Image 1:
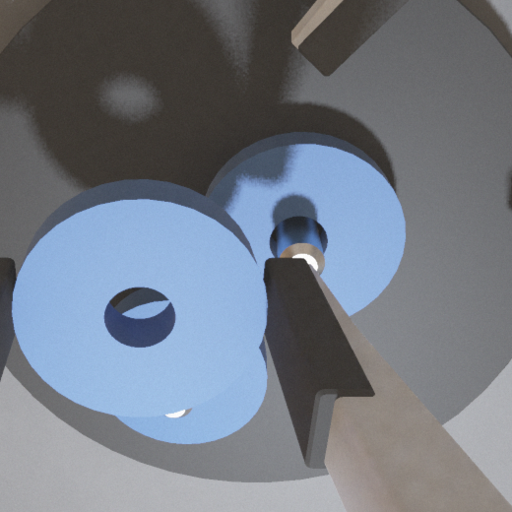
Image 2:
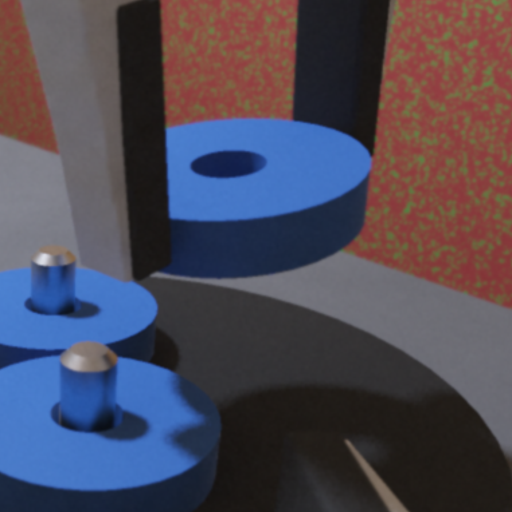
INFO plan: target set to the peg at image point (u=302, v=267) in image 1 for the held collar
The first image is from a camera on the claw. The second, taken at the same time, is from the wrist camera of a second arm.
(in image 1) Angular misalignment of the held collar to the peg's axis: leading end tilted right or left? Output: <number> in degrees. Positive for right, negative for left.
-9.1
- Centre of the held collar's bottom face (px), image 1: (139, 290)
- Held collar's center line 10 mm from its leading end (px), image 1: (139, 317)
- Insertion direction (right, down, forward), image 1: [0.16, -0.44, 0.88]
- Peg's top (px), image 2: (89, 349)
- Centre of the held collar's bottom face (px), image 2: (228, 218)
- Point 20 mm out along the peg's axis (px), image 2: (92, 234)
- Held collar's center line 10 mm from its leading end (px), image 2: (228, 164)
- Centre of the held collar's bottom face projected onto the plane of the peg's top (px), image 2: (218, 302)
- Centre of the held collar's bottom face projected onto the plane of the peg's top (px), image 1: (151, 254)
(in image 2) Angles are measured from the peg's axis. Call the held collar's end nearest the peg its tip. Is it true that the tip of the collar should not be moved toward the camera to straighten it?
No
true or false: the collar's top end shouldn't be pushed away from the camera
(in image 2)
false
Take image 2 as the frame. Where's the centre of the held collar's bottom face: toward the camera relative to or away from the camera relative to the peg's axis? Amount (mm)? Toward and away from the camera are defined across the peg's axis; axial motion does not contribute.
Away, 23.4 mm
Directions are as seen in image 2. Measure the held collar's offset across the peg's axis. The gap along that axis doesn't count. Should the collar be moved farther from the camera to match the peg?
No
